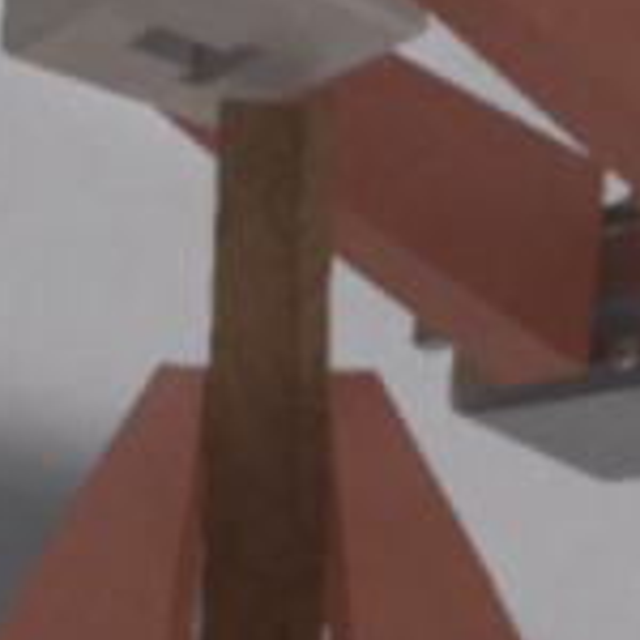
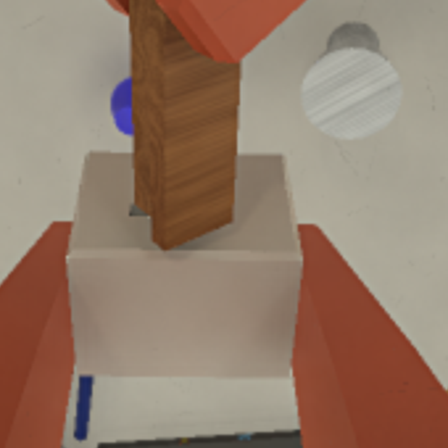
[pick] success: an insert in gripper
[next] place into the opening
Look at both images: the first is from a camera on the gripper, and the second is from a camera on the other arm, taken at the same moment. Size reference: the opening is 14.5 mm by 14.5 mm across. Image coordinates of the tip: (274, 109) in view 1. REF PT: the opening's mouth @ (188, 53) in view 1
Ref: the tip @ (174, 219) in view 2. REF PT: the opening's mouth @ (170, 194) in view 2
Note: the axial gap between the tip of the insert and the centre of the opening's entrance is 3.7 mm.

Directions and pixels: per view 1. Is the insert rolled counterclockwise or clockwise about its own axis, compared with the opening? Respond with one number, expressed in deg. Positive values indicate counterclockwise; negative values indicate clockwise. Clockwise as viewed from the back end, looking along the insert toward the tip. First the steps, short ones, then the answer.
Across its tip, its midline runs from (222, 107) to (325, 111)
Matched to the opening, that would run from (234, 94) to (312, 123)
So it's rolled about 37° counterclockwise
Answer: 37

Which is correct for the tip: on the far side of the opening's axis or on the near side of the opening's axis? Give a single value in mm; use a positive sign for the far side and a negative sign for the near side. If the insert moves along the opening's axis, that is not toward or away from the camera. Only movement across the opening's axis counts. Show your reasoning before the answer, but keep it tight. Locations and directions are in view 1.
View 1: tip at (274, 109), opening at (188, 53)
View 2: tip at (174, 219), opening at (170, 194)
Let g be the gap along the axis, d the offset away from view 1's camera, and s the offset to the right in view 1
s ≈ 11.0 mm
In view 1 it looks 6.3 mm out along the axis: 0.91 g + 0.42 d - 0.01 s = 6.3
In view 2 it looks 0.7 mm across the axis (right is positive): -0.8 d + 0.61 s = 0.7
Solving: g = 3.6 mm, d = 7.5 mm
Answer: 7.5
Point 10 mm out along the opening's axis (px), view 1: (185, 130)
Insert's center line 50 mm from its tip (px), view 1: (263, 496)
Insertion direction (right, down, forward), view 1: [0.03, -0.98, 0.18]
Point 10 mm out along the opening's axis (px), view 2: (170, 148)
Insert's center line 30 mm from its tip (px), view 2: (174, 56)
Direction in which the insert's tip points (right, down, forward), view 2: [-0.01, 0.79, 0.61]
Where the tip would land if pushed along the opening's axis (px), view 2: (174, 236)
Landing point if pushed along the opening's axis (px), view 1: (274, 82)

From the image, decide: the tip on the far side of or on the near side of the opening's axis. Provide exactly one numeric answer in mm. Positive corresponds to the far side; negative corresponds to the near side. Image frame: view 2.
-13.3

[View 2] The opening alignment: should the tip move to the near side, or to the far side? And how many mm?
Far side, 13.3 mm
